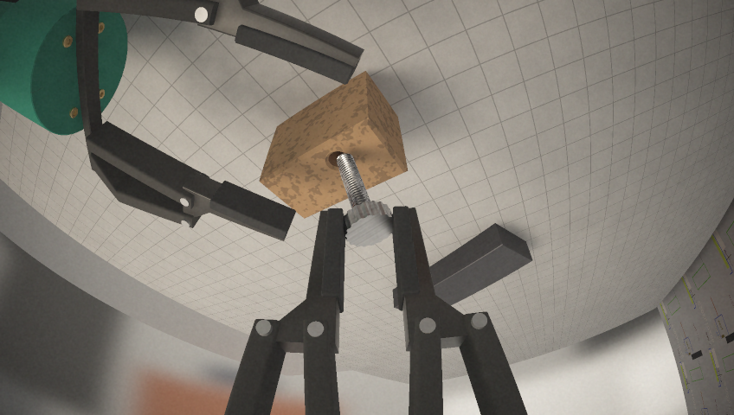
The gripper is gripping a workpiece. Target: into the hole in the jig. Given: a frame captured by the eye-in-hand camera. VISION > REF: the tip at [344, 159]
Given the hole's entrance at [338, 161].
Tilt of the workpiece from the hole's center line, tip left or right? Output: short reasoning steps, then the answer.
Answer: Tip at [344, 159]
30 mm back along its center line: [362, 208]
If it were straight, that would be at [342, 210]
The difference has a component of 20.0 px right
At about 2.62 px/mm, that's 20.0 / 2.62 = 7.6 mm
Its rear end leans asin(7.6 / 30) = 15° that way, so its tip points left
So: Left

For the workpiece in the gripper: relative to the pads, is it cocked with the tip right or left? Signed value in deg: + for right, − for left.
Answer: -15

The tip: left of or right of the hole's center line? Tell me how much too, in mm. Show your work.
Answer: Tip at [344, 159], hole at [338, 161]
Gap along the axis ≈ 3.8 mm
Pushed straight in, it lands at [344, 154]
Its miss has a component of 6.1 px right
Scale that way ≈ 2.17 px/mm
Offset = 6.1 / 2.17 = 2.8 mm
So: Right, 2.8 mm

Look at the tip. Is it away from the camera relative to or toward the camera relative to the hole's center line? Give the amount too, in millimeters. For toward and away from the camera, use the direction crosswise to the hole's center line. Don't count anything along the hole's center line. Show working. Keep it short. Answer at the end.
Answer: Tip at [344, 159], hole at [338, 161]
Gap along the axis ≈ 3.8 mm
Pushed straight in, it lands at [344, 154]
Its miss has a component of 7.2 px toward the camera
Scale that way ≈ 1.66 px/mm
Offset = 7.2 / 1.66 = 4.3 mm
So: Toward, 4.3 mm

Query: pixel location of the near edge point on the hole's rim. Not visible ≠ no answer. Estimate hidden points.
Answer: [338, 153]

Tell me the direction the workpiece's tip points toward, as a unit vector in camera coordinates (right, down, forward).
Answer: [-0.28, -0.73, 0.62]
